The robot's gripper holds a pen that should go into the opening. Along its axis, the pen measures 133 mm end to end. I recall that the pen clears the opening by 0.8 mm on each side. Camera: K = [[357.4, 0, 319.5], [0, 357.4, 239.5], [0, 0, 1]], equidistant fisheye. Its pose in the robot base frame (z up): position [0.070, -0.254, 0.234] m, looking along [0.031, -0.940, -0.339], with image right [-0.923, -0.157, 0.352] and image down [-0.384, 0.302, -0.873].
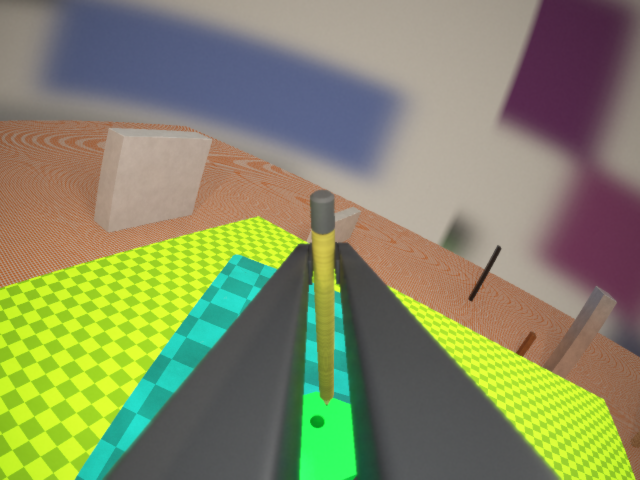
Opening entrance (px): [317, 421]
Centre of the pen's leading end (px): [326, 405]
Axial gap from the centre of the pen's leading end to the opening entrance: 33.0 mm
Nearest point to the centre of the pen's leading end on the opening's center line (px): [324, 398]
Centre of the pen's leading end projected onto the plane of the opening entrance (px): [319, 427]
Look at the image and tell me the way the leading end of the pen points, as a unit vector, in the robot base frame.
[-0.31, -0.31, -0.90]
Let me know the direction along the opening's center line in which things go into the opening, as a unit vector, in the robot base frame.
[-0.17, -0.29, -0.94]
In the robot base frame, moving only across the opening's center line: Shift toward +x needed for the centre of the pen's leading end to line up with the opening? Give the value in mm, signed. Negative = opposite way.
2.6
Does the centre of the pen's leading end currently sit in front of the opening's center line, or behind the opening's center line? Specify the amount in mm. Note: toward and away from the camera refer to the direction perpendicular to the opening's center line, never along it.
In front, 4.1 mm
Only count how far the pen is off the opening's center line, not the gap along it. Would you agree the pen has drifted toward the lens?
Yes
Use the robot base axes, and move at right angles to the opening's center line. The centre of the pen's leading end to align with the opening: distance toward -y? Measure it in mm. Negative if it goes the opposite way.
4.1
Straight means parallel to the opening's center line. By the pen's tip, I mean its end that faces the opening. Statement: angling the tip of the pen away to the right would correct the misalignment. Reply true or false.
false
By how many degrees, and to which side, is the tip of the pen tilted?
8° to the right
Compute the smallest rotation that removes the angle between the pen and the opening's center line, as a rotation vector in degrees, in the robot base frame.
[2, -8, 2]
